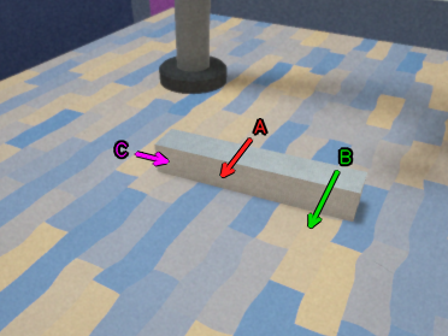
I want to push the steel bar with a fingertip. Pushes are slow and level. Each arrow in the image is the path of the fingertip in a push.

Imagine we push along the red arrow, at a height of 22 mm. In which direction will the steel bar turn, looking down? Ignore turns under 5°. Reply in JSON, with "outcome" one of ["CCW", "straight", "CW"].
{"outcome": "CCW"}
